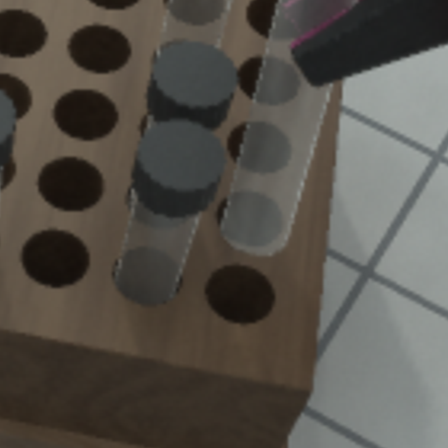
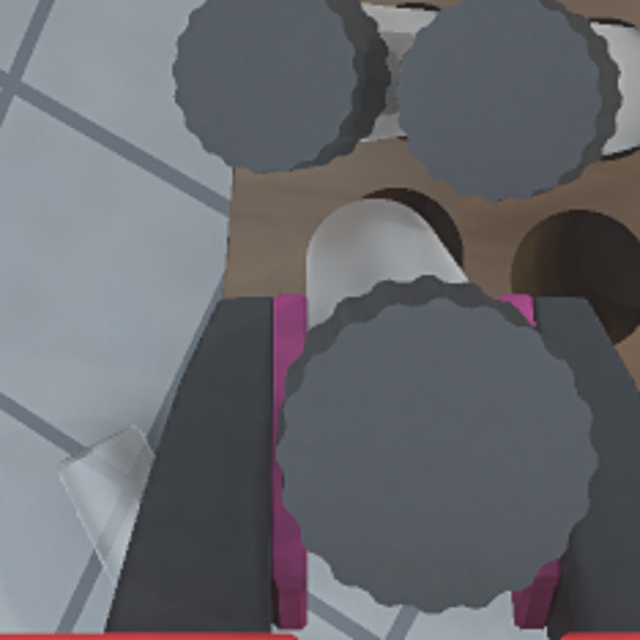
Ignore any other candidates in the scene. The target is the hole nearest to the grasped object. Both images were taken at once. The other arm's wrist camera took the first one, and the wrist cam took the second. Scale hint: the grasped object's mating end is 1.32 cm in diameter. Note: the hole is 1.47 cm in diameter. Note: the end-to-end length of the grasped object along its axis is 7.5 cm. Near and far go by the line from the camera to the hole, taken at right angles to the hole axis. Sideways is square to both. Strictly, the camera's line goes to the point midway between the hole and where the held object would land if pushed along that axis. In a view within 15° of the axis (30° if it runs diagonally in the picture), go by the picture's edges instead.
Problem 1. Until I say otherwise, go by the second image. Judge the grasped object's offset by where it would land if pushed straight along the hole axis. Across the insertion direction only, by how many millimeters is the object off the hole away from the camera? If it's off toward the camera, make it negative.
-3.0 mm
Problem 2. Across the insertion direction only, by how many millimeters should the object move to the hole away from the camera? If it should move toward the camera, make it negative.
+3.0 mm
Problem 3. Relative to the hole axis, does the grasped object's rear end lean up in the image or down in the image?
down
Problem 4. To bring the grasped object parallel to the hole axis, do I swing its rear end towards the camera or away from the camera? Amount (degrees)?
19.7° away
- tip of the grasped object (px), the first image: (252, 238)
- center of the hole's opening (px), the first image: (240, 294)
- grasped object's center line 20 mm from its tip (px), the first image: (275, 153)
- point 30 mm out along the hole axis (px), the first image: (273, 211)
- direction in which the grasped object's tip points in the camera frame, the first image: [-0.09, 0.75, 0.65]
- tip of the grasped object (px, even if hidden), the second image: (373, 265)
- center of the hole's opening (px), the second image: (397, 255)
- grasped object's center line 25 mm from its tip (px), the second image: (387, 305)
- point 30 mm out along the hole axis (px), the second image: (294, 292)
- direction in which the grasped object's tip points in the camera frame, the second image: [0.00, -0.06, 1.00]
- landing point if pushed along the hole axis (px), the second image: (423, 247)
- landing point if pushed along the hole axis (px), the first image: (235, 282)
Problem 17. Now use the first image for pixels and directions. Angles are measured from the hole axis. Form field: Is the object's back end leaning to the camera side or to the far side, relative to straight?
The back end leans 20.5° to the far side.
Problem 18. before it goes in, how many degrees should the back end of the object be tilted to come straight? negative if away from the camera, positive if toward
+20.5°
